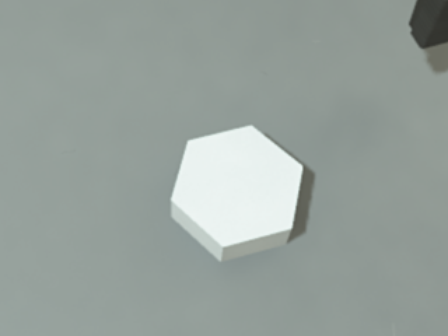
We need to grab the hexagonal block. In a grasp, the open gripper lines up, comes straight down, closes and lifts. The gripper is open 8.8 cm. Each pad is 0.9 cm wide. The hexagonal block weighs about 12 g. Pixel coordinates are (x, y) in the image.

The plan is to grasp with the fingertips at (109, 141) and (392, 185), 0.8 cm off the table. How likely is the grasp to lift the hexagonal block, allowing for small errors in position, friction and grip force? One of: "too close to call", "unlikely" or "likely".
likely
